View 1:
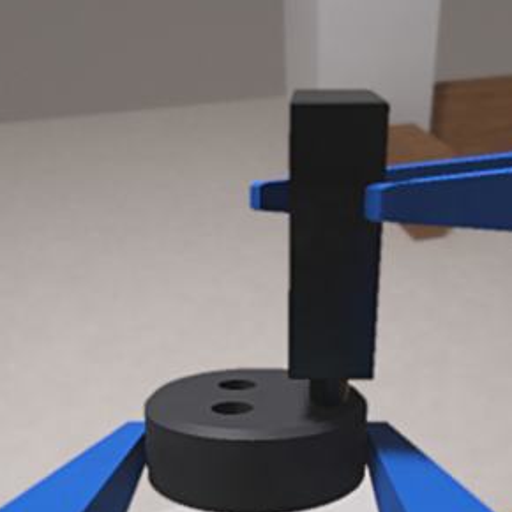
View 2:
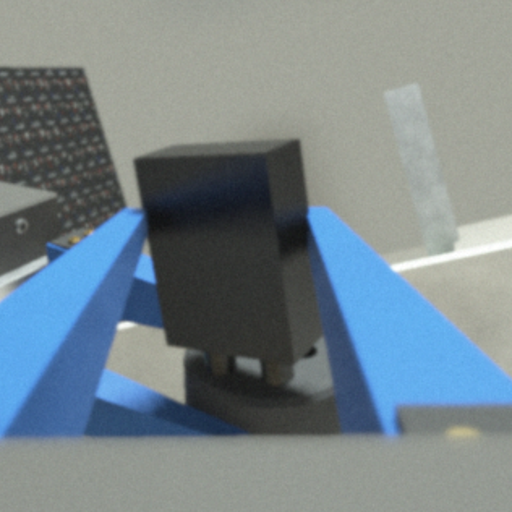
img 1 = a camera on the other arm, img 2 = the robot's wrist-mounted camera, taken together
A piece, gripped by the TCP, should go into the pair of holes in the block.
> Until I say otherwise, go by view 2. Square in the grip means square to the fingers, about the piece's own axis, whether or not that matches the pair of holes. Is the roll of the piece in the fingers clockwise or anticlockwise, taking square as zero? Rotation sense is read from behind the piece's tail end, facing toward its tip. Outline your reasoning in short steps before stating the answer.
Across its tip, its midline runs from (210, 367) to (292, 381)
Square in the fingers, that would run from (201, 380) to (298, 367)
So it's rolled about 31° clockwise
Answer: Clockwise

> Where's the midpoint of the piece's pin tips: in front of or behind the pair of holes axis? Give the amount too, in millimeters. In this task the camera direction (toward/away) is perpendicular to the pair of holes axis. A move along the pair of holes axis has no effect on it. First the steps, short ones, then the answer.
View 2: tip at (249, 374), pair of holes at (274, 343)
View 1: tip at (327, 382), pair of holes at (234, 395)
Let g be the gap along the axis, d the offset away from view 2's camera, and s the offset to the right in view 2
s ≈ -6.3 mm
In view 2 it looks -7.4 mm out along the axis: 0.87 g + 0.5 d + 0.01 s = -7.4
In view 1 it looks 19.1 mm across the axis (right is positive): -0.91 d - 0.4 s = 19.1
Solving: g = 2.0 mm, d = -18.2 mm
Answer: 18.2 mm in front

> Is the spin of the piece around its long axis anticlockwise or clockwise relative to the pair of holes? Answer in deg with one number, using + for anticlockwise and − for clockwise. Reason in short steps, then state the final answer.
Across its tip, its midline runs from (210, 367) to (292, 381)
Matched to the pair of holes, that would run from (209, 368) to (293, 380)
So it's rolled about 2° clockwise
Answer: -2

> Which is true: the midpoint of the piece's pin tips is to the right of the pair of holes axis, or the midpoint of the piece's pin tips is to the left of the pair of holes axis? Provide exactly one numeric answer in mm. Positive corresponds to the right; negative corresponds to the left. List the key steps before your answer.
Tip at (249, 374), pair of holes at (274, 343)
Gap along the axis ≈ 1.9 mm
Pushed straight in, it lands at (249, 381)
Its miss has a component of 24.7 px to the left
Scale that way ≈ 3.92 px/mm
Offset = 24.7 / 3.92 = 6.3 mm
Answer: -6.3

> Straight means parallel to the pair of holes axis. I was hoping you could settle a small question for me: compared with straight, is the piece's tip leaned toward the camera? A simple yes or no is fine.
Yes

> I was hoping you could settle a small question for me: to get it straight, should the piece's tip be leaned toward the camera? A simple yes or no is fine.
No

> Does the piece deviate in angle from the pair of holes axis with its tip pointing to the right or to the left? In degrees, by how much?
8° right

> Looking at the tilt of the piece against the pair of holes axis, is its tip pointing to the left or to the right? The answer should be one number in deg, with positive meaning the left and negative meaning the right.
-8
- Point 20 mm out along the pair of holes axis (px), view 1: (233, 298)
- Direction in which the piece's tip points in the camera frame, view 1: [0.00, 0.91, 0.41]
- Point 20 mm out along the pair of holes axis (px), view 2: (275, 274)
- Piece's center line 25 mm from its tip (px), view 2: (234, 276)
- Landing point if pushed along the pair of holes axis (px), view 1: (327, 391)
